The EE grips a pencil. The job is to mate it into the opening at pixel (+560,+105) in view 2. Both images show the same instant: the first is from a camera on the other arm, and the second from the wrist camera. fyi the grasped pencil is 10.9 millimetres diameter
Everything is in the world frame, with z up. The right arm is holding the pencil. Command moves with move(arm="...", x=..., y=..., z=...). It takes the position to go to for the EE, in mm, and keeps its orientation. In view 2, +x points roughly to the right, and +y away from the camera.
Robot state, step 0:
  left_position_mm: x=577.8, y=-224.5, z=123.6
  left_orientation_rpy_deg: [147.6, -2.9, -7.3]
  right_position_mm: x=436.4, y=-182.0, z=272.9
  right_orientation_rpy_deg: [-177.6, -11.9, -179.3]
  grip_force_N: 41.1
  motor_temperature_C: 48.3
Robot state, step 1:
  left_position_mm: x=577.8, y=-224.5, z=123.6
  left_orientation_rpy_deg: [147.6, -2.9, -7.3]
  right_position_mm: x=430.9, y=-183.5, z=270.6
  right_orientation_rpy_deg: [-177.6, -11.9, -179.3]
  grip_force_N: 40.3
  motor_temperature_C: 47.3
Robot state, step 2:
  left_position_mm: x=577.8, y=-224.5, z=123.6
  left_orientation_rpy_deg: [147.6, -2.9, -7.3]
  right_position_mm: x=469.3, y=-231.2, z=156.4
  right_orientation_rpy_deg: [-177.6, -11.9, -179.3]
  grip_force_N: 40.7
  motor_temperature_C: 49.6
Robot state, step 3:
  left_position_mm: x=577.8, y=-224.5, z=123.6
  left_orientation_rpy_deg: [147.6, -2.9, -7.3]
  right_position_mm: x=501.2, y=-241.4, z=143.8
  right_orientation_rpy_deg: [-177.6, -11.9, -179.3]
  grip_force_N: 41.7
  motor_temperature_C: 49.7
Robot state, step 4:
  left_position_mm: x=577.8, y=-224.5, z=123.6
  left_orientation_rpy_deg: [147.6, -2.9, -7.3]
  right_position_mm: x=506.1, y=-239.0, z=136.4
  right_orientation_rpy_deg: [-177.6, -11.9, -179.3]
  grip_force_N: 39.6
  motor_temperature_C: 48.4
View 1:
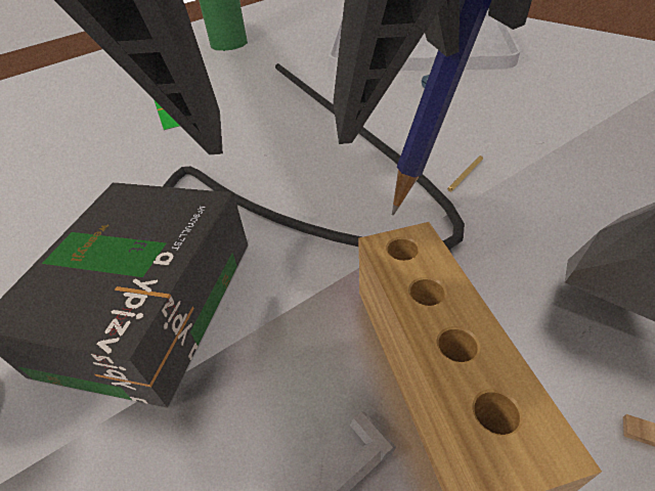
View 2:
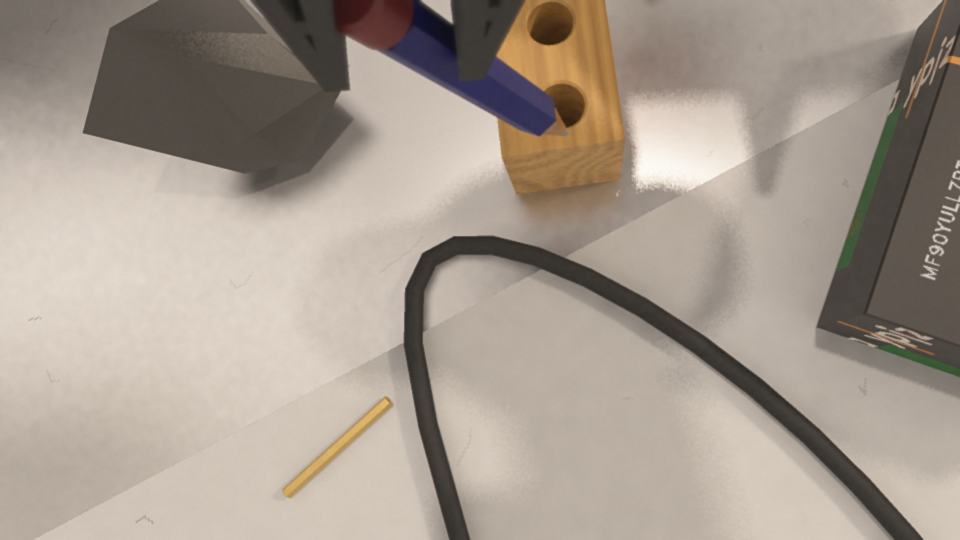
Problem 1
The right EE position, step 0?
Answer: x=436.4, y=-182.0, z=272.9
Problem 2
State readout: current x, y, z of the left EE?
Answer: x=577.8, y=-224.5, z=123.6
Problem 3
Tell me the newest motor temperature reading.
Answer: 48.4 C
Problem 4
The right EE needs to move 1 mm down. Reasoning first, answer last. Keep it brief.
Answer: Now at x=506.1, y=-239.0, z=136.4
Move by x=0.0, y=0.0, z=-1.0
x: 506.1 + 0.0 = 506.1
y: -239.0 + 0.0 = -239.0
z: 136.4 - 1.0 = 135.4
Answer: move(arm="right", x=506.1, y=-239.0, z=135.4)
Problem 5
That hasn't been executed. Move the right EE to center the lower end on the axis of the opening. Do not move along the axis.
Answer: move(arm="right", x=505.6, y=-226.9, z=136.4)
